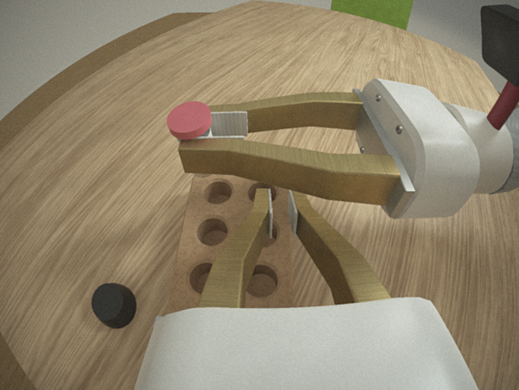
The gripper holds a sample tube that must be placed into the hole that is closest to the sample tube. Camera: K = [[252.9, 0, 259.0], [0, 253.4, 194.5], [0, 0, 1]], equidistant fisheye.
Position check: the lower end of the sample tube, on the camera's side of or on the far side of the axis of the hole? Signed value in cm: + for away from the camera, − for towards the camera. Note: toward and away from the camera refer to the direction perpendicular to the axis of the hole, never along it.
-0.22
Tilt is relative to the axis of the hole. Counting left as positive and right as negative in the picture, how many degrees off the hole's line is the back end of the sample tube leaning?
2.6°
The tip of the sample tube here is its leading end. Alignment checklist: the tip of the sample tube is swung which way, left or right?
right
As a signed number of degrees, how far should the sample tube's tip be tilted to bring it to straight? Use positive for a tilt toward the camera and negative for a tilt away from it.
+8.6°
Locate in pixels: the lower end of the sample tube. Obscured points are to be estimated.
(203, 165)
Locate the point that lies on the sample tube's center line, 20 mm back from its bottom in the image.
(198, 147)
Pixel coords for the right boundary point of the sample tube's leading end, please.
(216, 162)
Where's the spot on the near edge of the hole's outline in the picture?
(220, 202)
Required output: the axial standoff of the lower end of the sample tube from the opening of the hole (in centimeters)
3.35
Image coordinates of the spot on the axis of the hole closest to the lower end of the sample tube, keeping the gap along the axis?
(211, 161)
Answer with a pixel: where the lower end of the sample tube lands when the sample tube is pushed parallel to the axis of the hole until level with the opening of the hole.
(211, 194)
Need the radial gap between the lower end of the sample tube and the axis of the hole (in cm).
0.60
